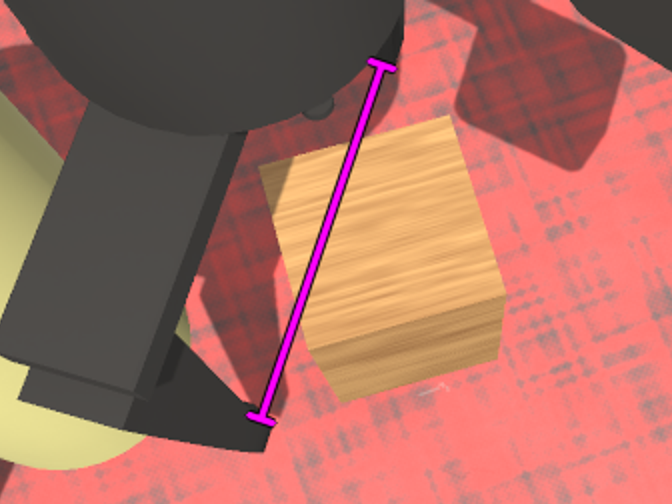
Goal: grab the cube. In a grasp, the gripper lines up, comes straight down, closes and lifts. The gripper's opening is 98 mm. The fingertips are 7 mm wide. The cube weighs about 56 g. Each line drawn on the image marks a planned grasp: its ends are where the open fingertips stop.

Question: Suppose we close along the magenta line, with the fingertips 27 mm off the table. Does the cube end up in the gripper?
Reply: No
